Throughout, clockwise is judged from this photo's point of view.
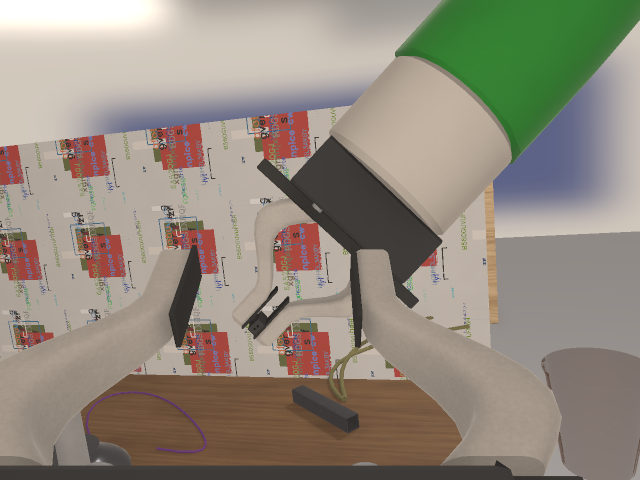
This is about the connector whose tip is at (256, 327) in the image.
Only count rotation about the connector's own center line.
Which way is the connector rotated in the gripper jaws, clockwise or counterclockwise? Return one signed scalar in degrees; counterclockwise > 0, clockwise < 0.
-5.2
